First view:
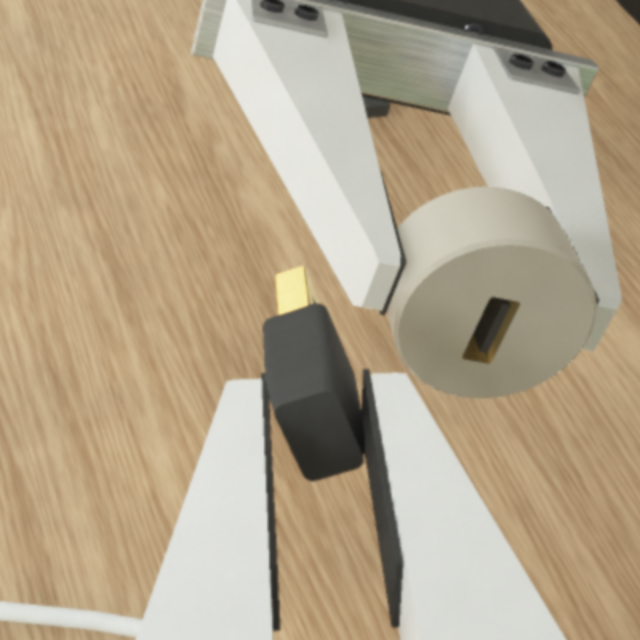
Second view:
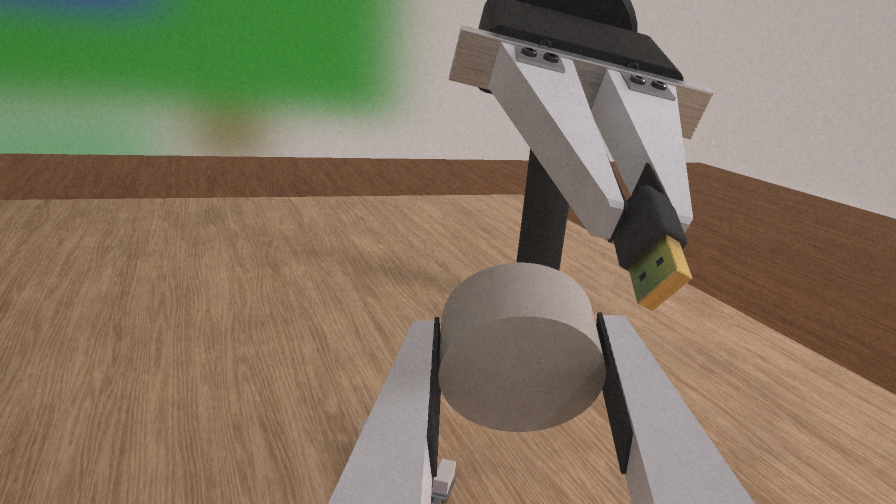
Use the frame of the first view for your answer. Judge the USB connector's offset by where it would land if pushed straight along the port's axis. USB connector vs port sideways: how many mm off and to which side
25.7 mm, left

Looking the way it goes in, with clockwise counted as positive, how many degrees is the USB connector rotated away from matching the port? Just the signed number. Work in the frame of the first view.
-35

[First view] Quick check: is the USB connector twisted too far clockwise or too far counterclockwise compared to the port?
counterclockwise

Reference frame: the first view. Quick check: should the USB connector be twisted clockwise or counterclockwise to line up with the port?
clockwise

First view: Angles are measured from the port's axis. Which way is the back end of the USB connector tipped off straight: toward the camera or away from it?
The back end is tipped toward the camera.

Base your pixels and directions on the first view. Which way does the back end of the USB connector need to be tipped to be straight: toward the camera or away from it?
The back end needs to be tipped away from the camera.

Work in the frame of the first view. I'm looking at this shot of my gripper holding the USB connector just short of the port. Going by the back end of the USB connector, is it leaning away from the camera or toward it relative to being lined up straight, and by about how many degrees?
Toward the camera, 4°

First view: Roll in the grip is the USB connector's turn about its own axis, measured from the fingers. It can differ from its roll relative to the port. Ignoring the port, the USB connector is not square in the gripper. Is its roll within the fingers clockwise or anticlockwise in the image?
Anticlockwise

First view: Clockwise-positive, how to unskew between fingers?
+19°

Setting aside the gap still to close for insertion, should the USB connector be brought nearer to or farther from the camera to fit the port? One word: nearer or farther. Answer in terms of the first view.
farther
